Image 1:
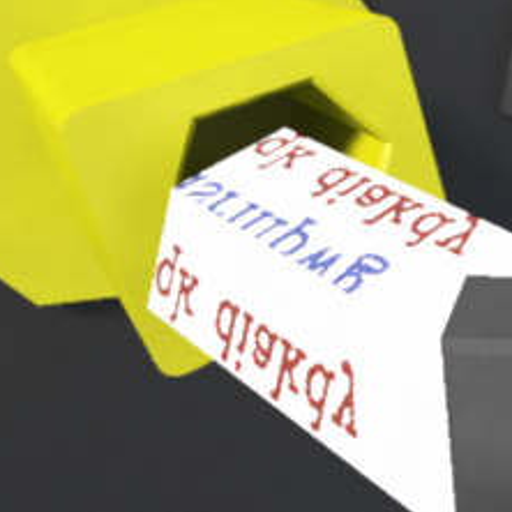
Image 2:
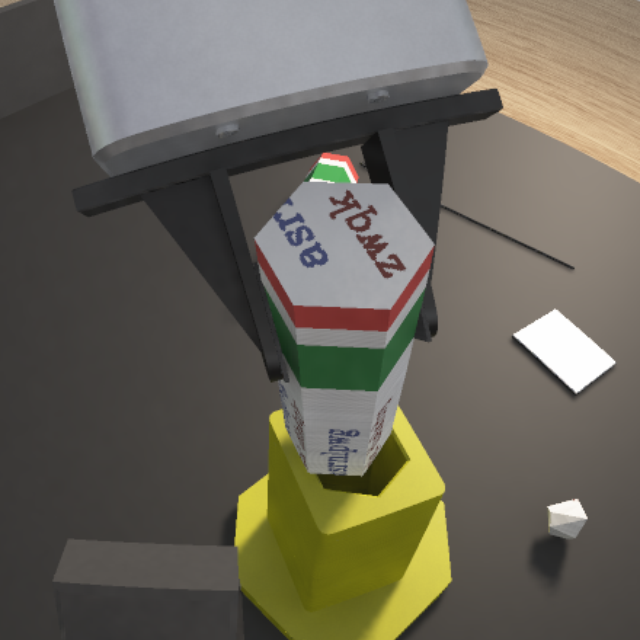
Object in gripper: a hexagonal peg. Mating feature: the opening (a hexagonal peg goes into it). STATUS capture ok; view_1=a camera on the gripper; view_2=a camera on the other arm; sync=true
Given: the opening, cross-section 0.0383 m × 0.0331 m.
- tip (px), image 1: [262, 236]
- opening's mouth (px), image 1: [286, 186]
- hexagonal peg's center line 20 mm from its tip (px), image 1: [333, 279]
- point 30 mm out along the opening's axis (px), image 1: [351, 234]
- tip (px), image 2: [338, 430]
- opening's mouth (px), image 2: [355, 452]
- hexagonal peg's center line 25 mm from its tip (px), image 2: [339, 403]
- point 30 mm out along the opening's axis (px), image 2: [366, 401]
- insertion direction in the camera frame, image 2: [0.03, 0.65, 0.76]
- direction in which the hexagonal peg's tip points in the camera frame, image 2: [0.13, 0.44, 0.89]
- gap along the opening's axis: 5.9 mm
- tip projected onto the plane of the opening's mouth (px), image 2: [336, 440]
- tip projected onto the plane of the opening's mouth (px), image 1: [251, 226]
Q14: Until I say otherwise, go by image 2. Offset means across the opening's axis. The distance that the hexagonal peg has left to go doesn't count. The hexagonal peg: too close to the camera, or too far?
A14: Too far
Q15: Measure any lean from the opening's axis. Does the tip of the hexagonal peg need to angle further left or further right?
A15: Further left
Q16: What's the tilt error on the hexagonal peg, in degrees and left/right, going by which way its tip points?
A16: 2° right
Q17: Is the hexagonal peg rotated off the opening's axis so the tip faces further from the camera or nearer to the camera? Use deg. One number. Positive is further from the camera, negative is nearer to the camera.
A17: 15
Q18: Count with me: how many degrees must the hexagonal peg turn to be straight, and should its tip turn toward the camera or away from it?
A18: 15 degrees, toward the camera.
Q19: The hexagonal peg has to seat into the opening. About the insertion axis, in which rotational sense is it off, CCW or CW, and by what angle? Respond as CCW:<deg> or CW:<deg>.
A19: CCW:4
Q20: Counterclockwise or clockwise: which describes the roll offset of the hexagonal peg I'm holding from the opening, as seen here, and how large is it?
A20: Counterclockwise, 4°.
